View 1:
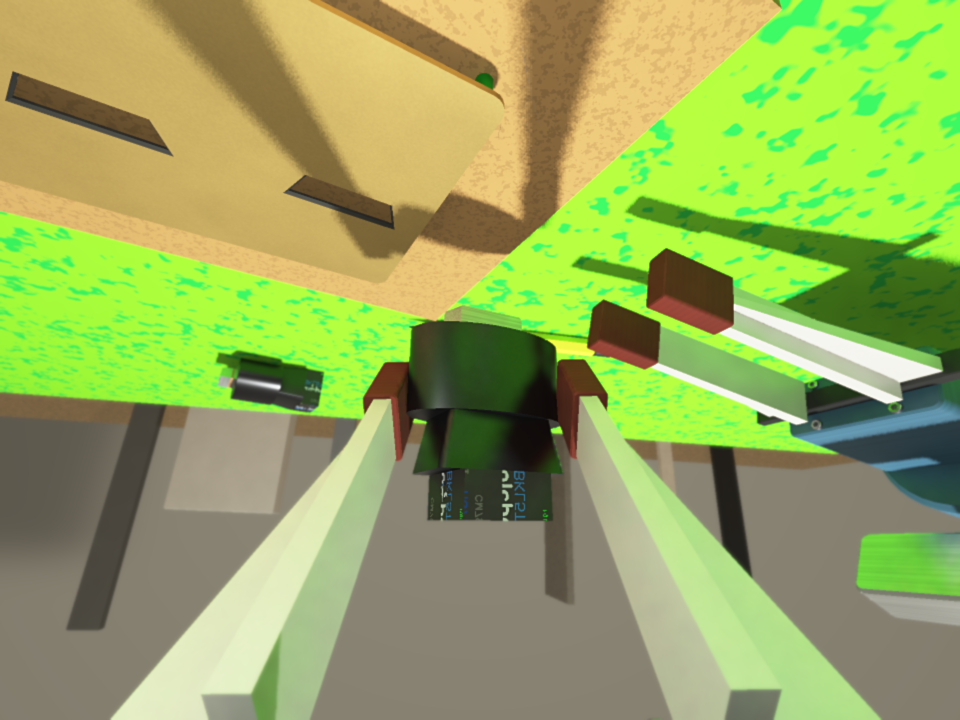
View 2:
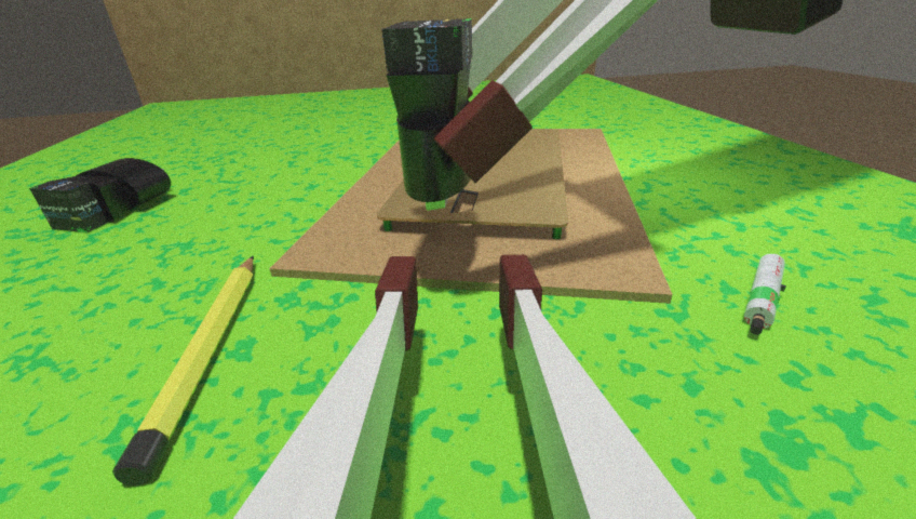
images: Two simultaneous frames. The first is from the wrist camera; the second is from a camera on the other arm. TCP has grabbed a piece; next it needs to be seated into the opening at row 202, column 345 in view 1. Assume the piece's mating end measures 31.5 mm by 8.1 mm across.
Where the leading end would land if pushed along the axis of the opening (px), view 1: [489, 254]
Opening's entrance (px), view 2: [465, 200]
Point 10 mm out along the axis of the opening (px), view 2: [465, 185]
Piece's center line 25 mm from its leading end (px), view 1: [487, 379]
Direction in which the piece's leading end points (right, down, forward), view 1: [0.00, -0.95, 0.33]
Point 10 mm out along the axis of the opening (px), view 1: [341, 226]
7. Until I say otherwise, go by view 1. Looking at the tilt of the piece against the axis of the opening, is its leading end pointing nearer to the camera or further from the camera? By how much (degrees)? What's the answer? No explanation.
1° nearer
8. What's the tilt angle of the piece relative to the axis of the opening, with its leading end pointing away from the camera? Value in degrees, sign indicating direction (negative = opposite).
-1
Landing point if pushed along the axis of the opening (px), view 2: [444, 245]
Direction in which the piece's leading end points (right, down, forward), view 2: [0.05, 0.84, 0.53]
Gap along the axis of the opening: 26 mm
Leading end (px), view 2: [441, 196]
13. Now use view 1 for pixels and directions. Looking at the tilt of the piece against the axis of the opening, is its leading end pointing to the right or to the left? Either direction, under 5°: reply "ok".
ok
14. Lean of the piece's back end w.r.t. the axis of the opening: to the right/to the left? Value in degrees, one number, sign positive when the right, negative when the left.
2
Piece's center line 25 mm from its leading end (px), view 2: [437, 144]
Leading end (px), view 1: [487, 315]
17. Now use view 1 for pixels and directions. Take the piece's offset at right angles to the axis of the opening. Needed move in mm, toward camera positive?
20 mm
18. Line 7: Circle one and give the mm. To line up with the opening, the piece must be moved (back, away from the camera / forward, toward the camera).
Forward, toward the camera, 20 mm
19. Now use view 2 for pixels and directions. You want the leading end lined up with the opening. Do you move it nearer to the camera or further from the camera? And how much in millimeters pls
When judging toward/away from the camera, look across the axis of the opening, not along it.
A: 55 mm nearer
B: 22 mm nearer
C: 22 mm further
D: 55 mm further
D
